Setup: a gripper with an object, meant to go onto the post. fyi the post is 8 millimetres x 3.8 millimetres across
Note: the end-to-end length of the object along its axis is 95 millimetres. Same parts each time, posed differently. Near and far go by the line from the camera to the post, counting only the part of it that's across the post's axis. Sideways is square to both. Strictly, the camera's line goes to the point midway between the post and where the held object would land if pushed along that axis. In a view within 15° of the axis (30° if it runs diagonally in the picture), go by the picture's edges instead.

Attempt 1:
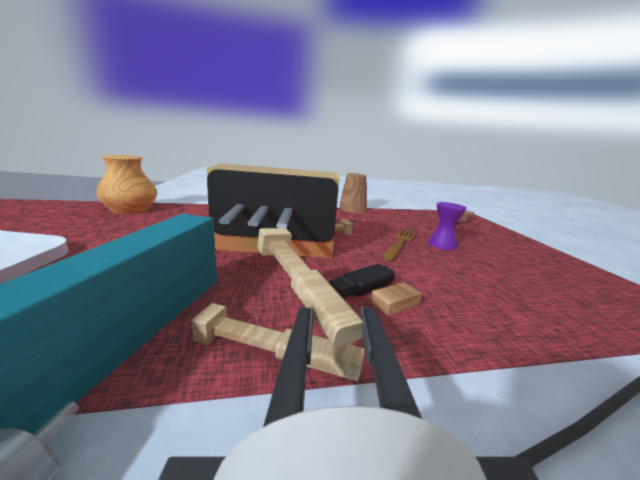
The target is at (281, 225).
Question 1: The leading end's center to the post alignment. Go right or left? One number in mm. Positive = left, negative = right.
-2.6

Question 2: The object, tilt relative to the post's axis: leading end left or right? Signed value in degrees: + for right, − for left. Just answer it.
-31

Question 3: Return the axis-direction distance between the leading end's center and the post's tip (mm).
30.8 mm

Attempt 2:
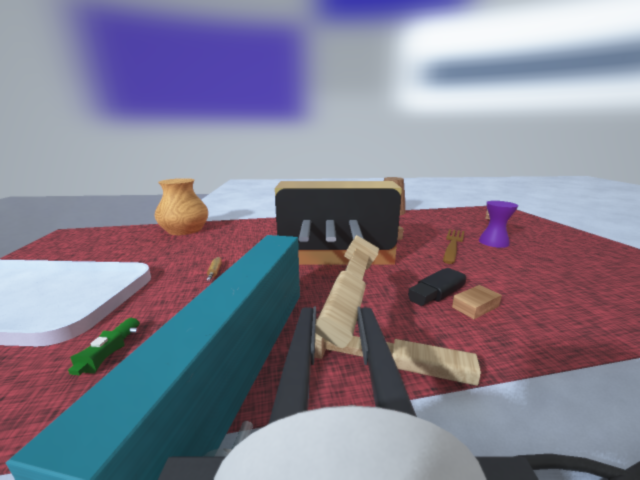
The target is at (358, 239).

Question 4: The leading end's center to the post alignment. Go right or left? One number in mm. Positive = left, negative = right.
0.8

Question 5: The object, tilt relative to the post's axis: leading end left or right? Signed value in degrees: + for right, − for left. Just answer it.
14

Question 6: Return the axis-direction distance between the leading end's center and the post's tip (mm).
28.0 mm

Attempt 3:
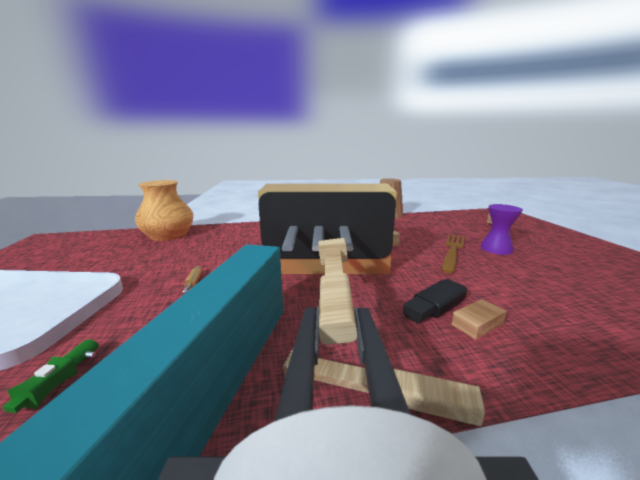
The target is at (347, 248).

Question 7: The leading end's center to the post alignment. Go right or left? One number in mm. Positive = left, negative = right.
-10.7

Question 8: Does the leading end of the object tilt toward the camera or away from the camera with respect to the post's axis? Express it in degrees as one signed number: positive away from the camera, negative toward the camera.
0

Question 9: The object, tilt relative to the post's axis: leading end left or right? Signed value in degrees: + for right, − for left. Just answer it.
0

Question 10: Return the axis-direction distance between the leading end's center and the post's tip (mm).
1.4 mm

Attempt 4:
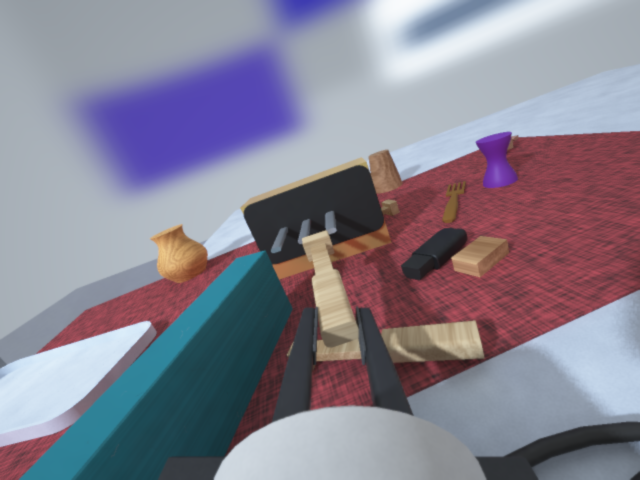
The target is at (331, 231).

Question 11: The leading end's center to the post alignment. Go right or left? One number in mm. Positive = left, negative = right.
-9.8

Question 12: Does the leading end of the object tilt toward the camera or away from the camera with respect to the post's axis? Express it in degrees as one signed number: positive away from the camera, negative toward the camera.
-3

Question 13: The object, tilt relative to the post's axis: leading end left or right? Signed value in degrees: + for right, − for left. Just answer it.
-7

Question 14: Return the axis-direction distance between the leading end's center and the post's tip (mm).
9.4 mm

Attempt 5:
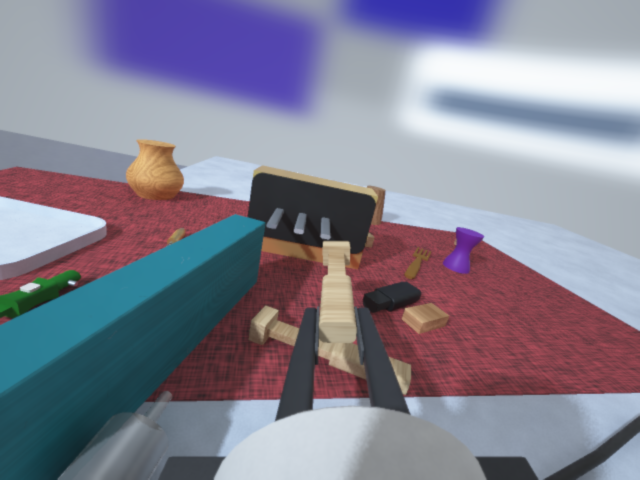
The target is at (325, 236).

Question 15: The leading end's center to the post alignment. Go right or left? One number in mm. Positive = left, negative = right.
7.8

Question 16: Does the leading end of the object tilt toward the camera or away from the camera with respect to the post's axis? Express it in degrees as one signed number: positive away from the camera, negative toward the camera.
1

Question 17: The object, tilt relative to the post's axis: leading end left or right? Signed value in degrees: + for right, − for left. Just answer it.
2

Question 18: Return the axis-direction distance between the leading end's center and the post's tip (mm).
27.5 mm

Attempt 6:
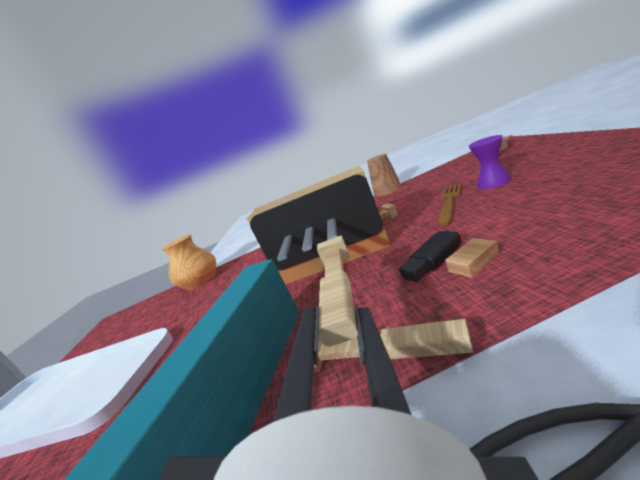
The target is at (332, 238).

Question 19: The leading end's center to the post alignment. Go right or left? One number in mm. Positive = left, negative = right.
0.0

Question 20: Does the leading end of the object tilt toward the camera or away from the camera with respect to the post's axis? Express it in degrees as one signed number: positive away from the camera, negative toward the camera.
0

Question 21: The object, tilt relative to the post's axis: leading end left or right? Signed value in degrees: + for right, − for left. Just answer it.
0

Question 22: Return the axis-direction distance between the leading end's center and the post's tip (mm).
21.1 mm

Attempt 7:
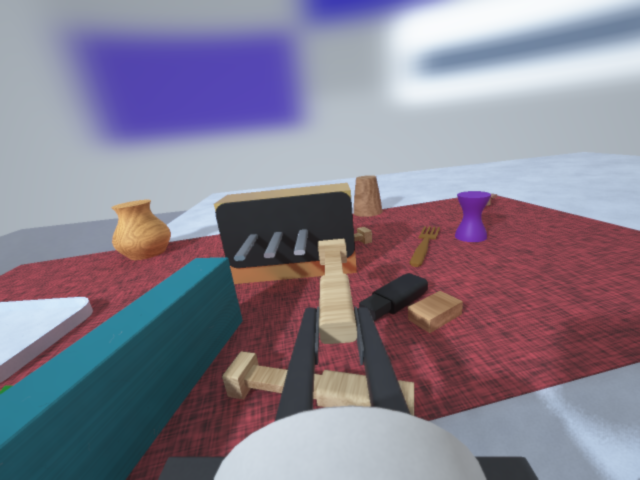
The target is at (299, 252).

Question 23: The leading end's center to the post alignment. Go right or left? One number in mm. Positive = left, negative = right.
23.8

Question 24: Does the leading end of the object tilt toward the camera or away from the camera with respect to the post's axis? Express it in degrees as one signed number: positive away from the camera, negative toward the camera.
0

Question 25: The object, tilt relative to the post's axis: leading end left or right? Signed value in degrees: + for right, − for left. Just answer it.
0

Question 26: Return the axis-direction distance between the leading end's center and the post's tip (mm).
0.1 mm

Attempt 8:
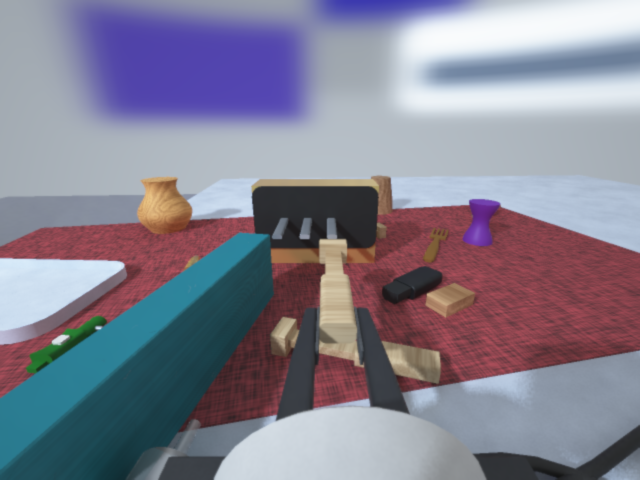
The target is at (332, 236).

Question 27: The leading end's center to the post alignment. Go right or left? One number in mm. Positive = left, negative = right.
0.0

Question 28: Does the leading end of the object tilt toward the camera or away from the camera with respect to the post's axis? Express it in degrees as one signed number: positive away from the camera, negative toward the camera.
0

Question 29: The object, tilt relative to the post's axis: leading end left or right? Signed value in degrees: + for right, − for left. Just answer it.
0

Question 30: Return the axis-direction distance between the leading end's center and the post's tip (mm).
24.5 mm
